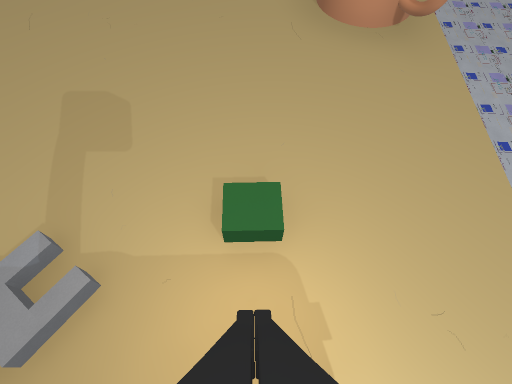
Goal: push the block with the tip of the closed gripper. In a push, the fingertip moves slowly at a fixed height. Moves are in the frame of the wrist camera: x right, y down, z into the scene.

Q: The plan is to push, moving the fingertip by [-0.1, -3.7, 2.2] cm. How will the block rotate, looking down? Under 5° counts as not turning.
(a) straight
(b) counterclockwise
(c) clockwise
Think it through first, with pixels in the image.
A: The push goes from [254, 322] to [252, 231].
In the image, it goes mostly up.
The center of mass is at [252, 211].
The push's line passes through the center of mass.
Pushing up, through the center of mass, slides it with almost no turn.
Answer: a

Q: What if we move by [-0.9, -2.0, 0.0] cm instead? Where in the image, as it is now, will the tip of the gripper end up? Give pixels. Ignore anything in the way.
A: [234, 275]

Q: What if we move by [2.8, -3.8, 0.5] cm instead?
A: [315, 234]

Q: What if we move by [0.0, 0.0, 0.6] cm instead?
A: [254, 317]

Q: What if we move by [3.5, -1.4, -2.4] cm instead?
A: [350, 313]

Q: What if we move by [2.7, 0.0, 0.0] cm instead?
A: [314, 322]
